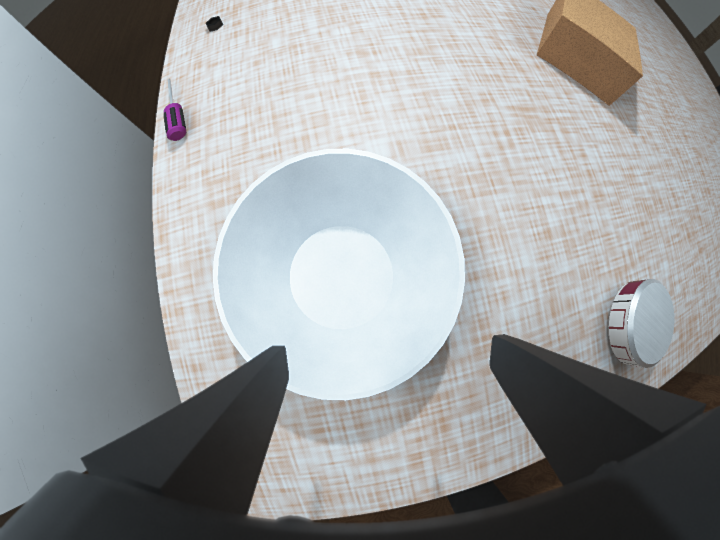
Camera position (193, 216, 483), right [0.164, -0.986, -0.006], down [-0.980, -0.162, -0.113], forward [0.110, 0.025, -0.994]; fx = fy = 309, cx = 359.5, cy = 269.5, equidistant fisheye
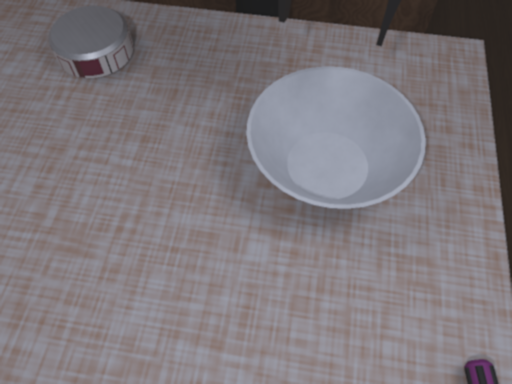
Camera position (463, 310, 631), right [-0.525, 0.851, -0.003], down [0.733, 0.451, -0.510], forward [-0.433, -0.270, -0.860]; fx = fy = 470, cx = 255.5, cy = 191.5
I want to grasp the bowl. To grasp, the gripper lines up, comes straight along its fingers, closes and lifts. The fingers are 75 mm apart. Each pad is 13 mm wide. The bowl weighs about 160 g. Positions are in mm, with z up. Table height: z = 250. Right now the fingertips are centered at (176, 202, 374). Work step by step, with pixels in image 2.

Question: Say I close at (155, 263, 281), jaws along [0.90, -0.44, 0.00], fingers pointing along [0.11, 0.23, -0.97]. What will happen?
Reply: Open fingertips: (353, 136) and (414, 103)
Their height above the table: 31 mm
Way in: clear.
The fingers overlap it by 28 mm from their tips.
Width at the pads: 19 mm
Once gripped, the pads press on it about 15° from head-on.
Weight: about 160 g
Center of mass: (330, 152)
That's more twist than the pads can resist.
Answer: It swings in the fingers, since they grip too far from its center of mass.
